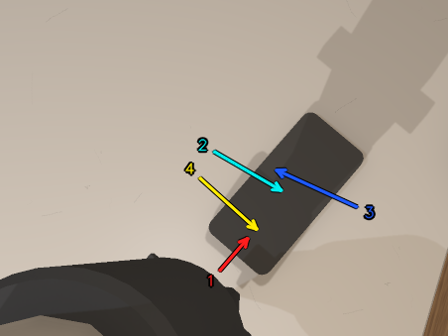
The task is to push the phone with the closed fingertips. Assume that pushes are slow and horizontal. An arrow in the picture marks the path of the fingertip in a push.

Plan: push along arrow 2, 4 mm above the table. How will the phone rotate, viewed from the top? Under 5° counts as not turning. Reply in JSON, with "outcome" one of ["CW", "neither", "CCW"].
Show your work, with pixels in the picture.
The push goes from [214, 151] to [280, 190].
In the picture, it goes mostly right.
The center of mass is at [287, 192].
The push's line passes through the center of mass.
Pushing right, through the center of mass, slides it with almost no turn.
Answer: {"outcome": "neither"}
